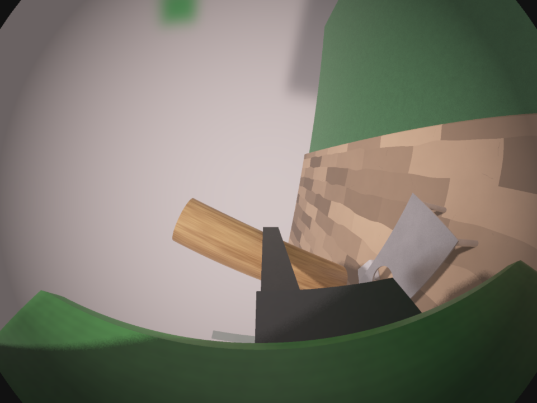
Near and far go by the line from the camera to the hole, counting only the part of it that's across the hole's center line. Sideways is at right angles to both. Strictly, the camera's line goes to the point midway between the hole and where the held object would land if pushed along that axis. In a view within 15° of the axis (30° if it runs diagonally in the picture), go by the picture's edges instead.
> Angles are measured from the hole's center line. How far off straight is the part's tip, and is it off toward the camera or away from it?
11°, away from the camera
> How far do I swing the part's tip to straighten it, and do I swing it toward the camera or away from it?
11°, toward the camera
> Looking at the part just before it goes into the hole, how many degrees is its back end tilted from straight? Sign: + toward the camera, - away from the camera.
+11°
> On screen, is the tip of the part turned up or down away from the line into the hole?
down
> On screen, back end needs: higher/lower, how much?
Lower, 14°
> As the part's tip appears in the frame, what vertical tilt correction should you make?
Tip tilted up
